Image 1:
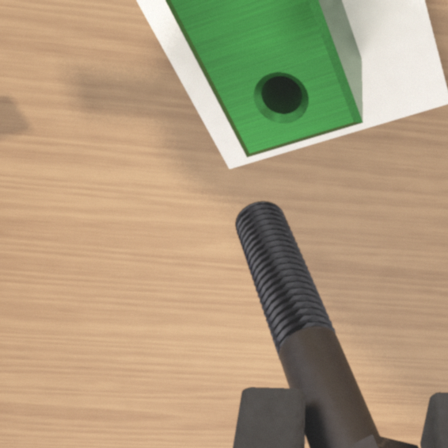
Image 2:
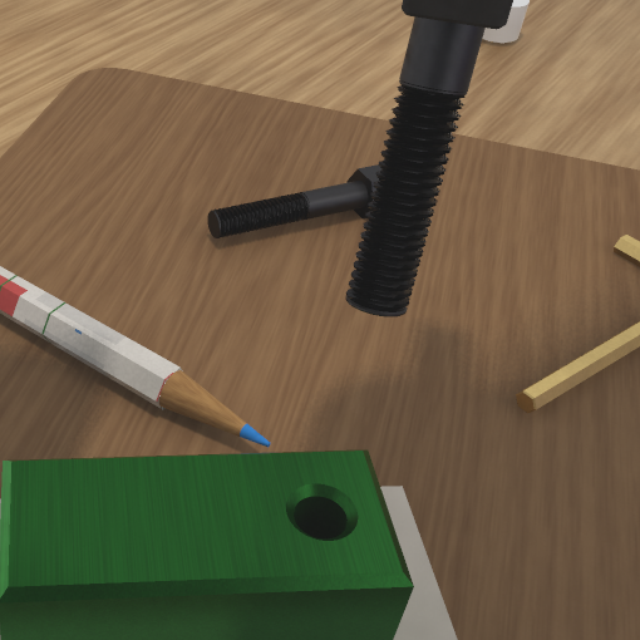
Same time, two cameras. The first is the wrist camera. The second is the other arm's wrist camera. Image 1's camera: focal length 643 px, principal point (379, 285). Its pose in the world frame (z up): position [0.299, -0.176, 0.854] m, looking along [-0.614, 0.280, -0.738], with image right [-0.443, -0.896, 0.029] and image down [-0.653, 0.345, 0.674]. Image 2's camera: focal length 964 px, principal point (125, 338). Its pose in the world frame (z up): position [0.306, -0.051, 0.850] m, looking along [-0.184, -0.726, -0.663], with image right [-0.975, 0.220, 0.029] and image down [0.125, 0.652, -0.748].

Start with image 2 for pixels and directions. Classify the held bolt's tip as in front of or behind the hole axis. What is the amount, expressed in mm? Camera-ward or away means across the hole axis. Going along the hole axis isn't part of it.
0.1 mm behind
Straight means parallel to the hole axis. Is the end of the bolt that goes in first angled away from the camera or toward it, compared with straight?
toward
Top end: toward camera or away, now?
away
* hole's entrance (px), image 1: (281, 98)
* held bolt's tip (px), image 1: (259, 220)
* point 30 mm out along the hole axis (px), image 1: (266, 181)
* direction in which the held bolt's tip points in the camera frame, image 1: [-0.35, -0.66, 0.67]
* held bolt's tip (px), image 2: (375, 305)
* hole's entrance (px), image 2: (321, 511)
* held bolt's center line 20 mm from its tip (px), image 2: (416, 149)
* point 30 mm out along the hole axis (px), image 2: (358, 370)
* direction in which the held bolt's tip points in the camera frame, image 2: [-0.14, 0.91, 0.39]
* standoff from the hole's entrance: 41.1 mm
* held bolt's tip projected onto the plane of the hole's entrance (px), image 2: (321, 510)
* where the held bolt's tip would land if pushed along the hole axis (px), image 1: (281, 98)
